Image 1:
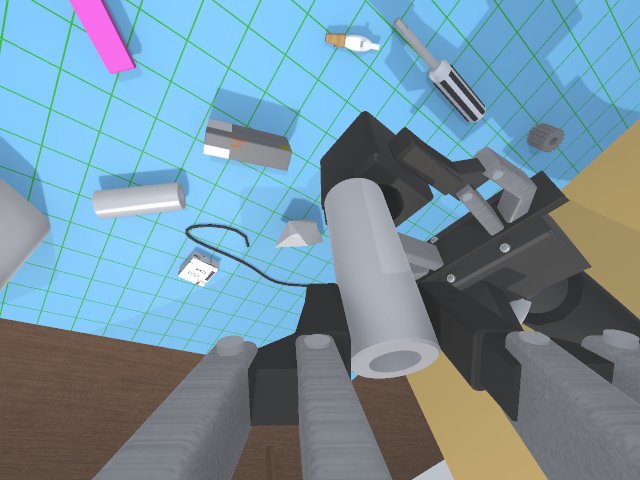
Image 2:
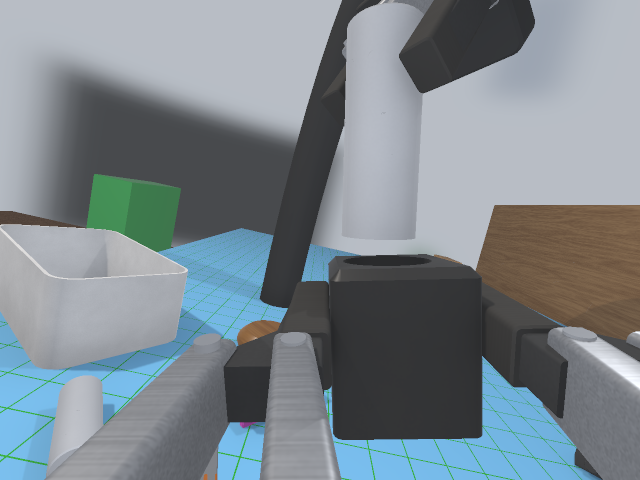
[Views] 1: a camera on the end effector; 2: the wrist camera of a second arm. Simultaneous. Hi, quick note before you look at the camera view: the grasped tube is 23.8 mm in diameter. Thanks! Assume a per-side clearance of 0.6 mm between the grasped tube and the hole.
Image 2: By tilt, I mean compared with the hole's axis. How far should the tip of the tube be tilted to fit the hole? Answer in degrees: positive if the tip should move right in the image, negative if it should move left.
+3°
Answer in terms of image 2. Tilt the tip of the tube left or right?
Right
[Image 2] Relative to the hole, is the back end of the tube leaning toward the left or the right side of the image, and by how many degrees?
Toward the right side, 3 degrees
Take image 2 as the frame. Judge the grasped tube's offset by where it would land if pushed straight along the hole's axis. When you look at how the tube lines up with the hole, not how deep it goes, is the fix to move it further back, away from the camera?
No
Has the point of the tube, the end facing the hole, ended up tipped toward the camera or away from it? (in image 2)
Away from it
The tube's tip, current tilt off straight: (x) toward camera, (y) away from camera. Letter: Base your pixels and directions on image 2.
y
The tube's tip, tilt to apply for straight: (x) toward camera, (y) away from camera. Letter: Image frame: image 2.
x
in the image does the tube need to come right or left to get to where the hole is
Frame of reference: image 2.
right
